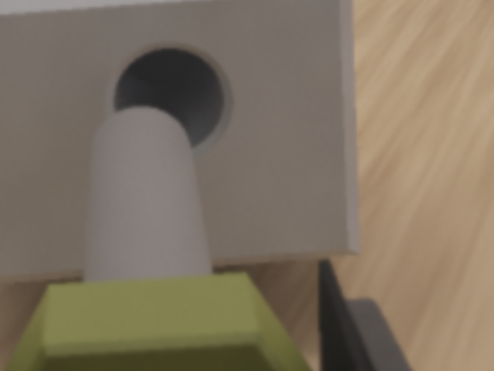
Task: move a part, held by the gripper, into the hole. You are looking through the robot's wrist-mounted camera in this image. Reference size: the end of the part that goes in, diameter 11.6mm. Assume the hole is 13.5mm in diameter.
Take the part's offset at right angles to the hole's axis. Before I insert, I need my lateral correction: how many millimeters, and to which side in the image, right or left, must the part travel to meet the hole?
3.9 mm, right

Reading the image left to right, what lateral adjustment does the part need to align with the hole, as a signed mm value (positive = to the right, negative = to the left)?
+3.9 mm

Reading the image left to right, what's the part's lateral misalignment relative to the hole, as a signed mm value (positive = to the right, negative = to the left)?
-3.9 mm

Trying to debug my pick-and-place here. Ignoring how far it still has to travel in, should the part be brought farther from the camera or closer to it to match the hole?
Closer
